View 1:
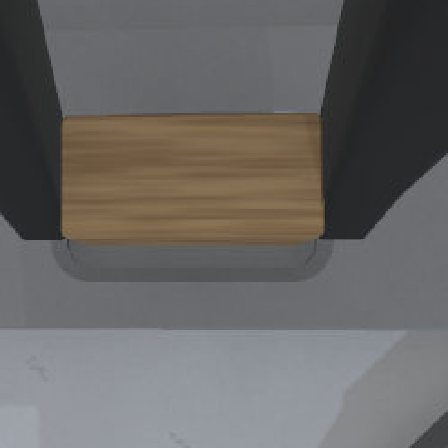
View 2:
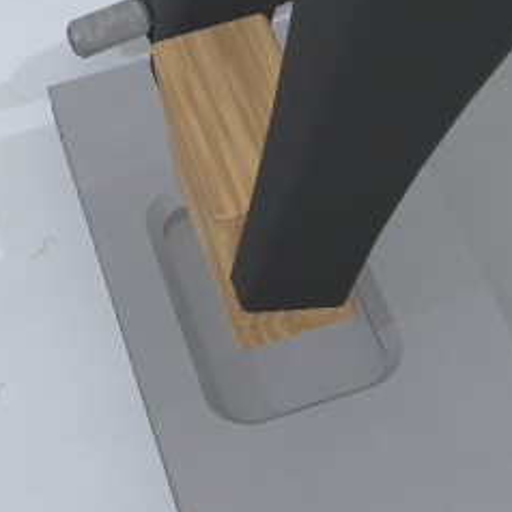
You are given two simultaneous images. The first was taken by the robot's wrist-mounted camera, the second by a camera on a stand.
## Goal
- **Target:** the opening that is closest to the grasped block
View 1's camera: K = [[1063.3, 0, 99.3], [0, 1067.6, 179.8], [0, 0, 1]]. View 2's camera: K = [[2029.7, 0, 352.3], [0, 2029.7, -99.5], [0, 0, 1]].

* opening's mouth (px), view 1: (190, 196)
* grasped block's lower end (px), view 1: (190, 193)
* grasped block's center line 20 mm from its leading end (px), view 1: (190, 177)
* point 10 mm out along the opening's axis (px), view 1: (190, 190)
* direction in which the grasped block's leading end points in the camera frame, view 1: [0.09, 0.10, 0.99]
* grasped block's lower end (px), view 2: (262, 242)
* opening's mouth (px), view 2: (269, 280)
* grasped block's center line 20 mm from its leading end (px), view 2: (243, 120)
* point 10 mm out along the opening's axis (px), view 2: (260, 223)
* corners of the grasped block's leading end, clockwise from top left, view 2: (174, 174), (282, 142), (358, 315), (240, 353)
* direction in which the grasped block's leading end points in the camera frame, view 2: [0.08, 0.78, 0.63]
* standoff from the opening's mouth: 7 mm
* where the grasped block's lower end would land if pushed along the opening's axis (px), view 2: (268, 280)
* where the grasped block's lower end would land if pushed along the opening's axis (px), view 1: (190, 197)
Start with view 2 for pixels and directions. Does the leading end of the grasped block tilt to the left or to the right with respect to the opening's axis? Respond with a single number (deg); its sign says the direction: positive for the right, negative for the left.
0
